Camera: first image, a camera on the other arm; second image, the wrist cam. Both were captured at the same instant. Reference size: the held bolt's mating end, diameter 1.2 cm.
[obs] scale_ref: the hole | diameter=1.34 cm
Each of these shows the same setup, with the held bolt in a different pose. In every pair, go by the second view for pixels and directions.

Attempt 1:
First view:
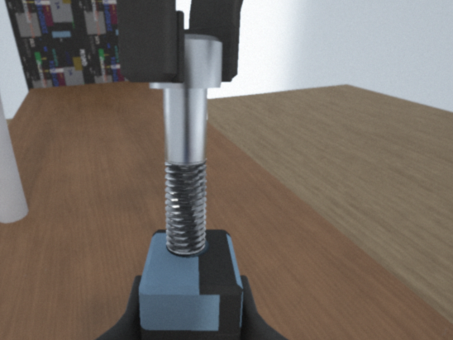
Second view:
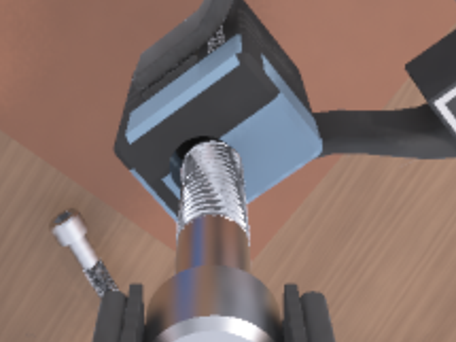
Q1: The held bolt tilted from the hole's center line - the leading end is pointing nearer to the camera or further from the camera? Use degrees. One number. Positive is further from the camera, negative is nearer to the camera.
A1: 0
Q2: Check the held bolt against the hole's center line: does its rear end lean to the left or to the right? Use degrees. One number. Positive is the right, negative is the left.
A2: 0
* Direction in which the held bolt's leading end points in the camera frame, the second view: [0.00, -0.34, 0.94]

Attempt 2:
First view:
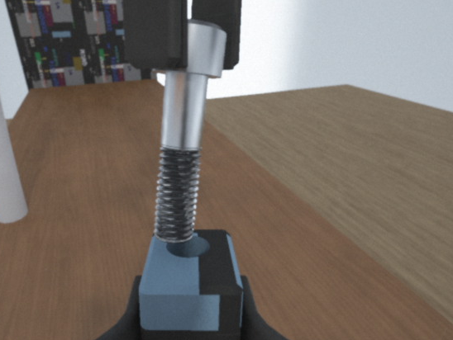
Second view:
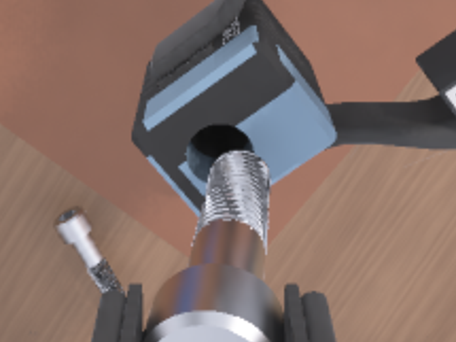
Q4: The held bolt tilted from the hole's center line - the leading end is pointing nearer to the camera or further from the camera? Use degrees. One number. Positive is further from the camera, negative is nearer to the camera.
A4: 2
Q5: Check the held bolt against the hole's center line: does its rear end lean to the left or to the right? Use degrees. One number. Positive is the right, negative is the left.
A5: -6
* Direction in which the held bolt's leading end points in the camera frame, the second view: [0.10, -0.30, 0.95]
